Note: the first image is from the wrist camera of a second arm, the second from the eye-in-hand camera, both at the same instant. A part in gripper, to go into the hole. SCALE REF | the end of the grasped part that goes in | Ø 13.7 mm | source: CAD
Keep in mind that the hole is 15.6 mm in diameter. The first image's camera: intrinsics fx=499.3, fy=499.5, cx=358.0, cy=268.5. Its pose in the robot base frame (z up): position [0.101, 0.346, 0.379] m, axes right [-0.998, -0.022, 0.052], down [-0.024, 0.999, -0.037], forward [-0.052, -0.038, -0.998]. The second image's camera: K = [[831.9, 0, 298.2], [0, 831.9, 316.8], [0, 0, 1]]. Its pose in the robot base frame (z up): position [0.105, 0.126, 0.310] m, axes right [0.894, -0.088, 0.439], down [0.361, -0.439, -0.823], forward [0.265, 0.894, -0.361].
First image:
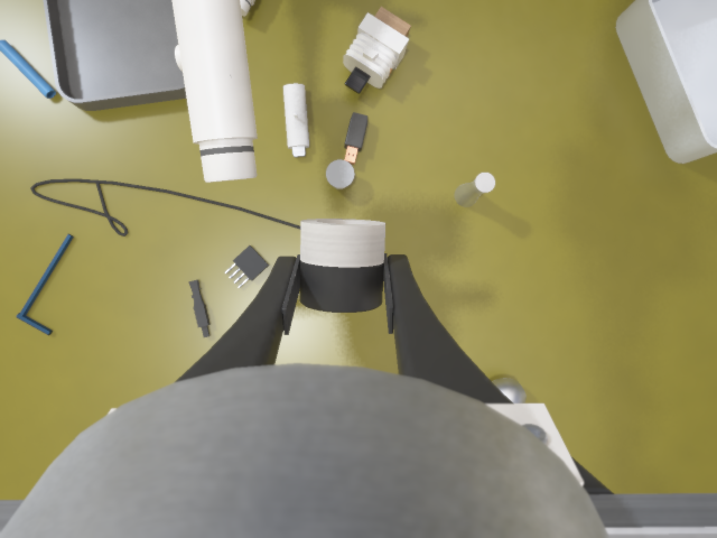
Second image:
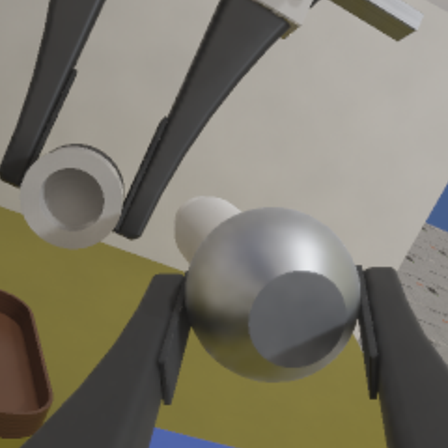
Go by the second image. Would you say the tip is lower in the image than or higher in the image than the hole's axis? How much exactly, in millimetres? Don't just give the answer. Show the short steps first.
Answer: Tip at [201, 224], hole at [71, 199]
Gap along the axis ≈ 10.9 mm
Pushed straight in, it lands at [198, 217]
Its miss has a component of 20.7 px toward the bottom of the picture
Scale that way ≈ 4.0 px/mm
Offset = 20.7 / 4.0 = 5.2 mm
Final answer: Lower, 5.2 mm
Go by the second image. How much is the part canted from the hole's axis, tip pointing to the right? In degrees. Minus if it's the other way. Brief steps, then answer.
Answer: Tip at [201, 224]
50 mm back along its center line: [251, 273]
If it were straight, that would be at [219, 265]
The difference has a component of 32.3 px to the right
At about 5.38 px/mm, that's 32.3 / 5.38 = 6.0 mm
Its back end leans asin(6.0 / 50) = 7° that way, so its tip points to the left
Final answer: -7
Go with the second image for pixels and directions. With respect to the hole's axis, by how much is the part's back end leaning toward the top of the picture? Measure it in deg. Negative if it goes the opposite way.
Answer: -2
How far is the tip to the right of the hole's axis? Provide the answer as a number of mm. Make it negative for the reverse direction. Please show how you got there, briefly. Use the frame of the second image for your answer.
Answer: Tip at [201, 224], hole at [71, 199]
Gap along the axis ≈ 10.9 mm
Pushed straight in, it lands at [198, 217]
Its miss has a component of 125.8 px to the right
Scale that way ≈ 4.07 px/mm
Offset = 125.8 / 4.07 = 30.9 mm
Final answer: 30.9
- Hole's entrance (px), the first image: [343, 221]
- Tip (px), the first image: [231, 180]
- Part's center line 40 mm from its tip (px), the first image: [209, 18]
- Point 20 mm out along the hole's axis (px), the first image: [345, 150]
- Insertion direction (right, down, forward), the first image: [-0.03, 0.98, 0.17]
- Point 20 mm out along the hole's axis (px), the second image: [64, 211]
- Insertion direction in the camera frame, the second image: [-0.18, -0.26, 0.95]
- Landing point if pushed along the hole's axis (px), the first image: [231, 221]
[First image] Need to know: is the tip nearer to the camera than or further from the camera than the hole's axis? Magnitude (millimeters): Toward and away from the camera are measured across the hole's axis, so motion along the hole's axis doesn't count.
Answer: Nearer, 5.5 mm
